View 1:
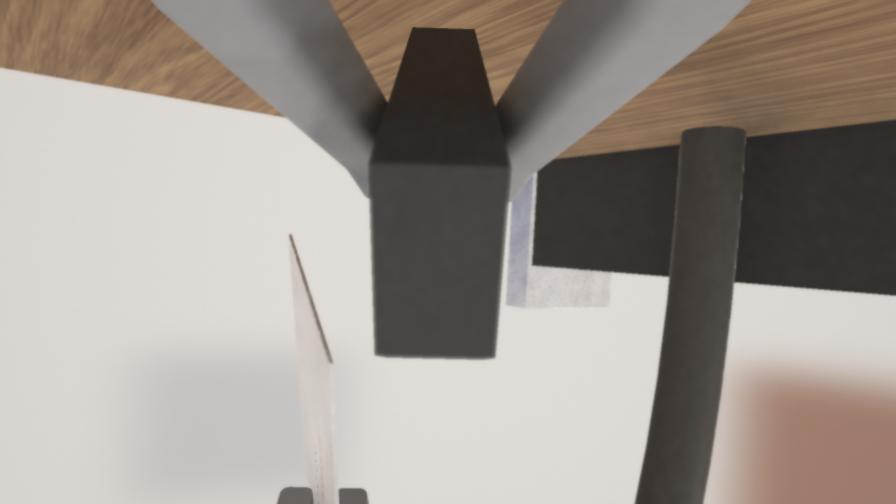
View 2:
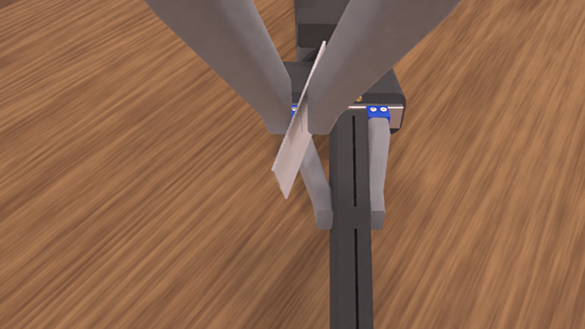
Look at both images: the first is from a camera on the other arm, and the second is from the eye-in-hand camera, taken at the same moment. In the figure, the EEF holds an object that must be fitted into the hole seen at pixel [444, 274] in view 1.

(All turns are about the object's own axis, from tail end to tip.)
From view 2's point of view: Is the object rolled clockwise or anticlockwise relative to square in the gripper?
clockwise
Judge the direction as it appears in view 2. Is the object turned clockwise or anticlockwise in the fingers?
clockwise
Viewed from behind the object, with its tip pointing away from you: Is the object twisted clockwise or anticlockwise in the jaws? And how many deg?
20° clockwise
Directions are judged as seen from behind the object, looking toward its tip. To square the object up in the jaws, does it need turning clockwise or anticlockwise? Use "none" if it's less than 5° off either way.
anticlockwise
